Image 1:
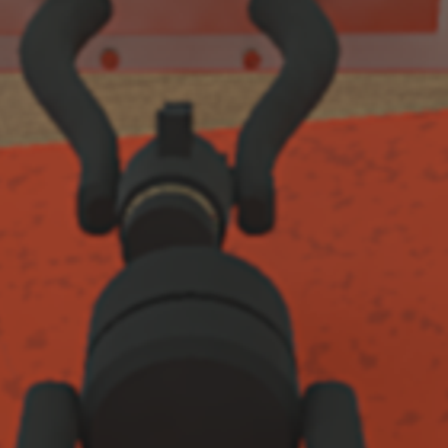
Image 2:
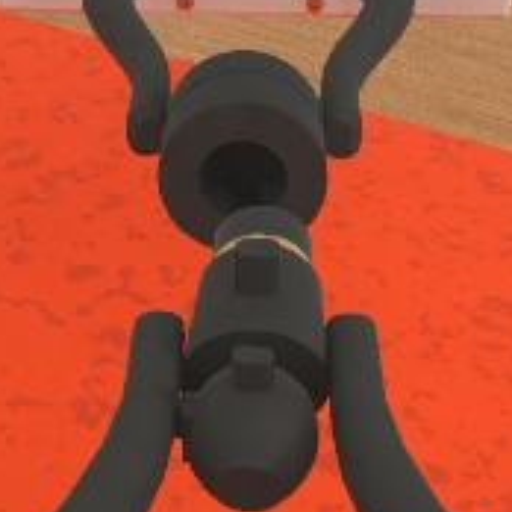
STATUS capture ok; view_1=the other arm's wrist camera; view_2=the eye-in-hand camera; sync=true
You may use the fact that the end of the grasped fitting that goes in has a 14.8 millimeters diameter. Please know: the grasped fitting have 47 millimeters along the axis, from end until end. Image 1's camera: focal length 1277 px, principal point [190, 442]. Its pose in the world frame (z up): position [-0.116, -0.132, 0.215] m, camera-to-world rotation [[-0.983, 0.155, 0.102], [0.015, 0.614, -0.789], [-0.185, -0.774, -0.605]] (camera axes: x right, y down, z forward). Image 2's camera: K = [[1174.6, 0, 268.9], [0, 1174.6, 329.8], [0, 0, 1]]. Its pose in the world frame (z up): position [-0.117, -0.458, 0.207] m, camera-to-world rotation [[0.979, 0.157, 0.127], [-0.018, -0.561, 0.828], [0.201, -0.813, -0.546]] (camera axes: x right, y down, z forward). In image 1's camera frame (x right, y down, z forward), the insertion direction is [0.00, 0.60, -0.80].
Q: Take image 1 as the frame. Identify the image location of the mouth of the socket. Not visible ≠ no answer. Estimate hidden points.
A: [190, 337]
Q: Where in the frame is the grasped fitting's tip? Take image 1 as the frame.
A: [168, 251]
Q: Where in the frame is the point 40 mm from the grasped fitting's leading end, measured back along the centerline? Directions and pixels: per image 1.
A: [179, 176]
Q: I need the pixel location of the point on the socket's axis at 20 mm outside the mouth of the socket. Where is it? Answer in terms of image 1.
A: [190, 266]
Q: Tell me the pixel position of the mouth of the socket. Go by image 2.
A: [242, 181]
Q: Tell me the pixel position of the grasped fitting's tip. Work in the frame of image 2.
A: [263, 242]
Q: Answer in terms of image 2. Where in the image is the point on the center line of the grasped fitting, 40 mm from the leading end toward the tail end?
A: [251, 445]
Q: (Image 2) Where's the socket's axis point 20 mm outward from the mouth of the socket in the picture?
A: [240, 242]
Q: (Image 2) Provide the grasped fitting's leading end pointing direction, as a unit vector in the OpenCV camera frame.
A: [0.03, -0.70, 0.72]
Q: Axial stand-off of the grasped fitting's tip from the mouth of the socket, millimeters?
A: 22.1 mm
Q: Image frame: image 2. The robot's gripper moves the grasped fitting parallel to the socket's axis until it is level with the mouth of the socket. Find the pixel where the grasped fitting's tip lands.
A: [263, 174]
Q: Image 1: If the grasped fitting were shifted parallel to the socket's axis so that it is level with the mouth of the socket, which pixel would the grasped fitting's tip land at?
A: [165, 328]
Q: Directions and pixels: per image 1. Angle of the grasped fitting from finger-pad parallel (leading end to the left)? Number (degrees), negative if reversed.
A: 2
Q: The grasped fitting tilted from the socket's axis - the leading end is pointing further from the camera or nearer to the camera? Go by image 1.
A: Nearer
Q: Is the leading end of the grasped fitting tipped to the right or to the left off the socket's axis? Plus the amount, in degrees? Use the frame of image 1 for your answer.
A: Left, 2°
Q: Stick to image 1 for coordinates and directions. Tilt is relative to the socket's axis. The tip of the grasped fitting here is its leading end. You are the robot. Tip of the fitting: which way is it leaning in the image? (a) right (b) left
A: b
